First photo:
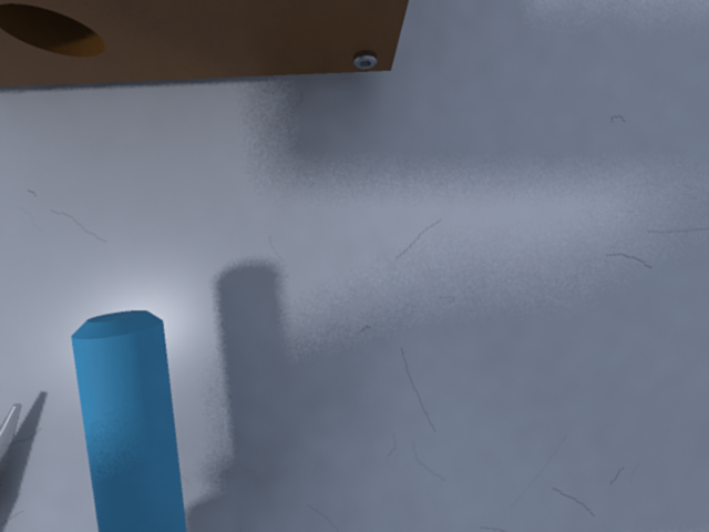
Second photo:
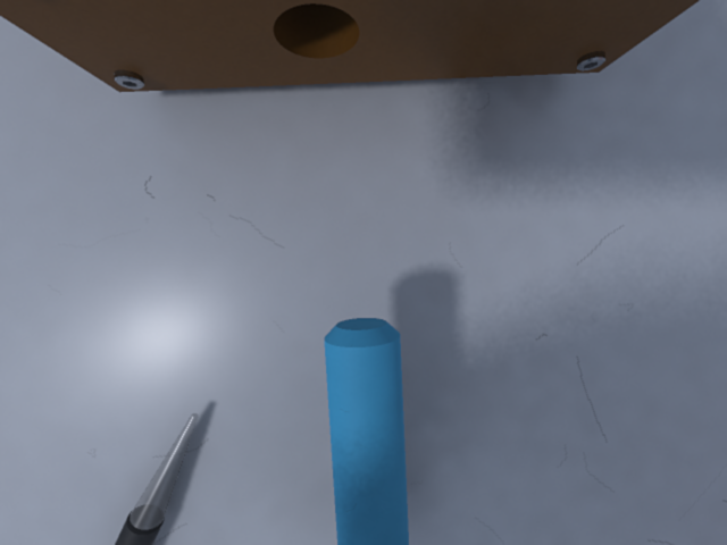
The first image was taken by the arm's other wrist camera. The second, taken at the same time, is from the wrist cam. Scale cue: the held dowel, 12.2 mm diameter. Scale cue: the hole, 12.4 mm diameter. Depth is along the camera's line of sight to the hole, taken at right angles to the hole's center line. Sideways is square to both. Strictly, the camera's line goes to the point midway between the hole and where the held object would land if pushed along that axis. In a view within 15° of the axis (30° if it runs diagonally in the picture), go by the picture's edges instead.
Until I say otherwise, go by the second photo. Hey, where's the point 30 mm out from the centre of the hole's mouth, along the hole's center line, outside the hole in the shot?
(329,240)
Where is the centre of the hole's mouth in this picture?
(317,34)
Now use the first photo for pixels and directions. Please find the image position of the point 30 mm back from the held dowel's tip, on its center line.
(140,485)
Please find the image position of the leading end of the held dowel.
(118,315)
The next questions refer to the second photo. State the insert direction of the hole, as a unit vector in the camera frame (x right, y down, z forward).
[-0.05, -0.99, -0.10]
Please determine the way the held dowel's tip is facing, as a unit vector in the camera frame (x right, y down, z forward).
[-0.05, -0.99, -0.10]
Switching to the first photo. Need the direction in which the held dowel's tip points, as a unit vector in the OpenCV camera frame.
[-0.05, -0.99, -0.10]
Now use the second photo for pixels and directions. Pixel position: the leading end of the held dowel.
(361,323)
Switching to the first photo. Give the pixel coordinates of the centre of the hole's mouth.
(52,33)
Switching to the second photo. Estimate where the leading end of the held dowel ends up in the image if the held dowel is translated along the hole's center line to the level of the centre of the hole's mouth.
(346,35)
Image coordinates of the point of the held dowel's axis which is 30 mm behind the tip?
(370,497)
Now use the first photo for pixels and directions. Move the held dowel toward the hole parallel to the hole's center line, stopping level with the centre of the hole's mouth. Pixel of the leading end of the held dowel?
(83,34)
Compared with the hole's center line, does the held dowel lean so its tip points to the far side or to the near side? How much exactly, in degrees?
0.0°
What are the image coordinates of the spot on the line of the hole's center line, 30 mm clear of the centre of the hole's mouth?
(79,234)
